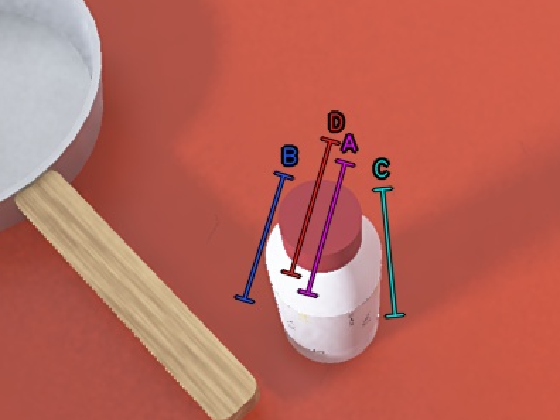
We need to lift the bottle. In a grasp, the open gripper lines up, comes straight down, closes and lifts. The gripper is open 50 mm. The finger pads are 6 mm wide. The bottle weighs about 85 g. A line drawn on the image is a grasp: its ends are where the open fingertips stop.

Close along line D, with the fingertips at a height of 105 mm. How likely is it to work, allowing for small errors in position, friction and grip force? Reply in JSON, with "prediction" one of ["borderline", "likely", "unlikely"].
{"prediction": "unlikely"}
